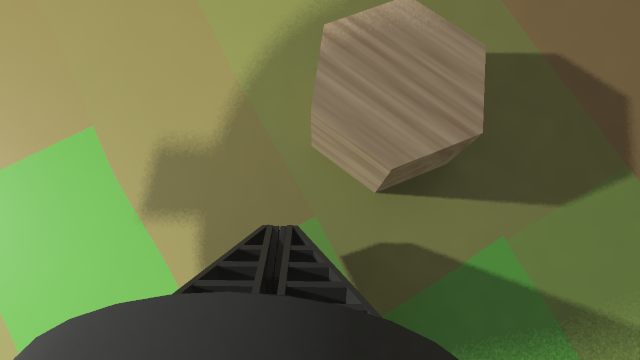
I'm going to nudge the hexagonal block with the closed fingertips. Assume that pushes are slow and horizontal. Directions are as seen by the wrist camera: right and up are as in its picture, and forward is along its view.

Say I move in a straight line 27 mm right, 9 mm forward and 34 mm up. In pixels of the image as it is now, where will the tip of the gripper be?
(370, 121)

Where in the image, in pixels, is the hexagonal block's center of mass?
(390, 100)

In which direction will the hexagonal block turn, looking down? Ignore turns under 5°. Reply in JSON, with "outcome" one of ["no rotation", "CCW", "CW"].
{"outcome": "no rotation"}

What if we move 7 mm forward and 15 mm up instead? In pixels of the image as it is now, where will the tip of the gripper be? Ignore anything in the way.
(283, 183)
